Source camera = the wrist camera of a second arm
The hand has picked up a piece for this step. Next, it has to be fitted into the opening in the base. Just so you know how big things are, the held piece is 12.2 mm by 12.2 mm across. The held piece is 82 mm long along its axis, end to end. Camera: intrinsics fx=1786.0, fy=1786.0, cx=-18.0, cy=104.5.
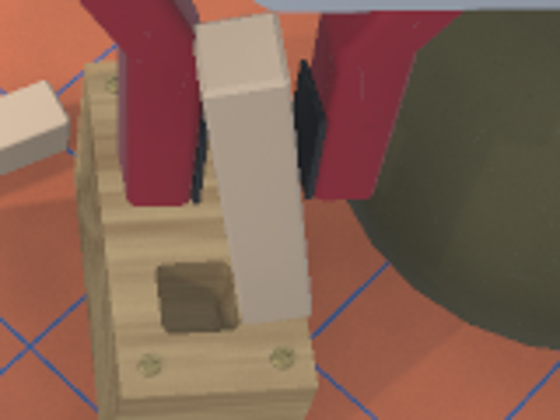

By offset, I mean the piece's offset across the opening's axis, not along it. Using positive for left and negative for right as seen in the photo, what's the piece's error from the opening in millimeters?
-12.5 mm
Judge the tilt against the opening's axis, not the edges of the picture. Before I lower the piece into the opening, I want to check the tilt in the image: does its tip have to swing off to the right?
No
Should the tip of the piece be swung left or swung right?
It should be swung left.
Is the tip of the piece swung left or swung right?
It's swung right.
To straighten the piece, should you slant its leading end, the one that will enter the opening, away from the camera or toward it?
toward
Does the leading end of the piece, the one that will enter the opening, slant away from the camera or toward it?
away
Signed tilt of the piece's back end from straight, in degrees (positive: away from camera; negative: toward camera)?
-5°
